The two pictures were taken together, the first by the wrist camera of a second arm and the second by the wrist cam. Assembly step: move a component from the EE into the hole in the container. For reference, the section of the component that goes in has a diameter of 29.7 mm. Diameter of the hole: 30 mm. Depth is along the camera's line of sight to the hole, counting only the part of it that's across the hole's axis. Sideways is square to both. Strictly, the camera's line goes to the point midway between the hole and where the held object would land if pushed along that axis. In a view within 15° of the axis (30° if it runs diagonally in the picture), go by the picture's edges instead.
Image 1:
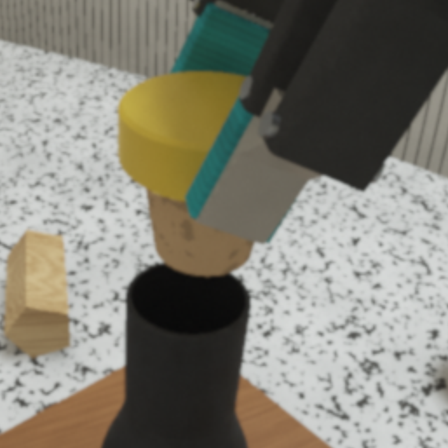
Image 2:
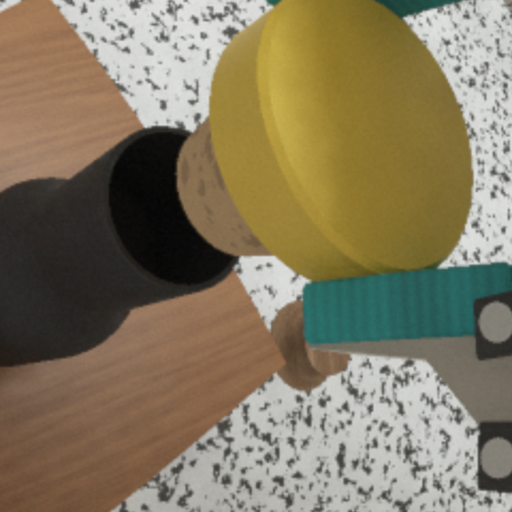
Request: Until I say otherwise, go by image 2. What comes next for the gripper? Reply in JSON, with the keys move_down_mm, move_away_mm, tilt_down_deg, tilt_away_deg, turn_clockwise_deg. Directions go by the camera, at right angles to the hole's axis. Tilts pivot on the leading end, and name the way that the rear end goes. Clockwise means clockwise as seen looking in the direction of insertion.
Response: {"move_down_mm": -1.2, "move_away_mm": -2.5, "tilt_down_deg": 0, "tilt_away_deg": 0, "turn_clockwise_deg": 0}
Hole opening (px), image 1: (188, 295)
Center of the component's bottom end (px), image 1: (203, 246)
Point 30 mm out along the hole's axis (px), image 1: (195, 196)
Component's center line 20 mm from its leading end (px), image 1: (208, 175)
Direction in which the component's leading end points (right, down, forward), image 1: [0.01, 0.73, 0.69]
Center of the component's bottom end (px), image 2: (235, 188)
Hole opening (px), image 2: (178, 207)
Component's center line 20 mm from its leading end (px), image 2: (304, 157)
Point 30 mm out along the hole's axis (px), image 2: (270, 163)
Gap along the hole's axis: 1.56 cm
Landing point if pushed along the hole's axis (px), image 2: (191, 208)
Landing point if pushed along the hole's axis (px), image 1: (199, 295)
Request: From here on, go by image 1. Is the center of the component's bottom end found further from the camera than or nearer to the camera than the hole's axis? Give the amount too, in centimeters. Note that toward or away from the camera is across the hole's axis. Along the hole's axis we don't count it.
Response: 0.05 cm further
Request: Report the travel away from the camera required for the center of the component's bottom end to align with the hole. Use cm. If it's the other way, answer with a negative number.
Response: -0.05
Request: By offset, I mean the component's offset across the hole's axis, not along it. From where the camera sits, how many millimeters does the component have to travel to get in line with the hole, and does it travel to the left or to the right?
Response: 2.7 mm, to the left
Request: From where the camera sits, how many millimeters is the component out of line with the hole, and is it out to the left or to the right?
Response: 2.7 mm, to the right
